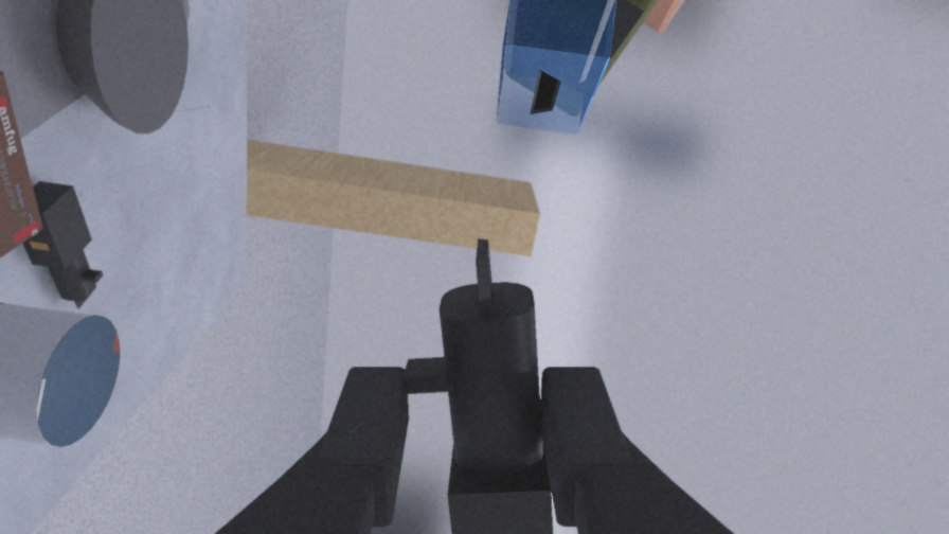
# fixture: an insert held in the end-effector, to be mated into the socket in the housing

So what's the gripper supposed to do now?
Swing the insert's rear end 12° to the left and 30° toward the viewer, pivoting on its tip. Move the insert 0.65 cm to the right and 0.07 cm toward the viewer. Then push it straight in.
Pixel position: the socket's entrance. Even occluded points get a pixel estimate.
[545, 95]
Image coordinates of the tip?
[482, 247]
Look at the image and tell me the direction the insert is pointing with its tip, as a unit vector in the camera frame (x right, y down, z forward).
[-0.08, -0.95, -0.29]
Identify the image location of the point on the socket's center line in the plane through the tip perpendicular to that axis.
[524, 252]
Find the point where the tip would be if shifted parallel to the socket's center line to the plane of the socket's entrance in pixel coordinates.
[506, 92]
